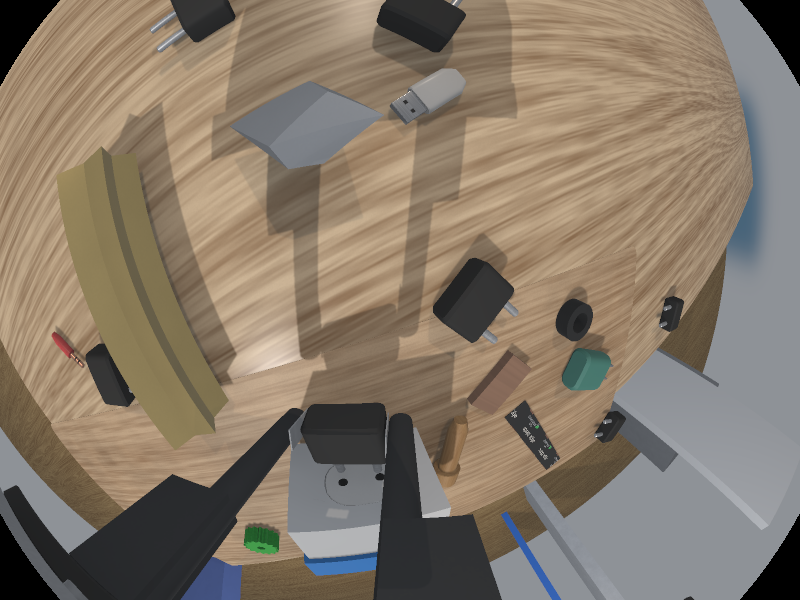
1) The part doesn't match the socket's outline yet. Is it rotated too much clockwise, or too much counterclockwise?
It's rotated too much clockwise.
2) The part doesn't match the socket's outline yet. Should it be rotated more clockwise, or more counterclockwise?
It should be rotated more counterclockwise.
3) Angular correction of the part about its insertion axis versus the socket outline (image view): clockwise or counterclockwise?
counterclockwise
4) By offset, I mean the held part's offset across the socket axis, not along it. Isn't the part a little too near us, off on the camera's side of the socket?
No
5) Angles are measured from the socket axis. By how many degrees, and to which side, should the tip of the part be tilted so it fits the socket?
4° to the left
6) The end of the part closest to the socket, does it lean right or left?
It leans right.
